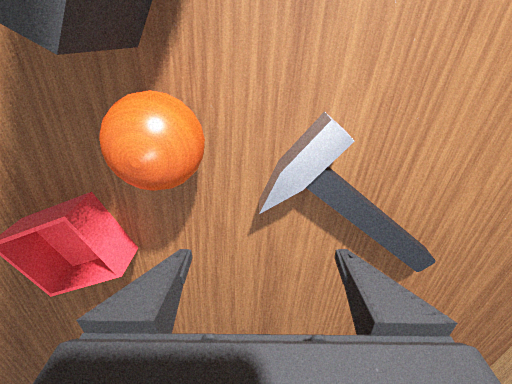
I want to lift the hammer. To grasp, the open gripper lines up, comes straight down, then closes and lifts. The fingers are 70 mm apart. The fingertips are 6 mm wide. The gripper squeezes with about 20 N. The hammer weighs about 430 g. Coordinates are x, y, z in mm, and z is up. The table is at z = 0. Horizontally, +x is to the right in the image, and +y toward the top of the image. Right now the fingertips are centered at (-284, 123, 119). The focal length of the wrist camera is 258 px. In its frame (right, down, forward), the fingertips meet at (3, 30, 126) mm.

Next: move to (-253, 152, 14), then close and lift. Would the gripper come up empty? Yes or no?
Yes

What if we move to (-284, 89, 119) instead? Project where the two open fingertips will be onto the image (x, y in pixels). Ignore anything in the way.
(199, 297) and (325, 298)

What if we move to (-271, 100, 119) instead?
(221, 284) and (352, 284)

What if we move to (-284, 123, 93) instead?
(202, 221) and (323, 220)

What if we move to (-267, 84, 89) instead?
(235, 263) and (340, 264)
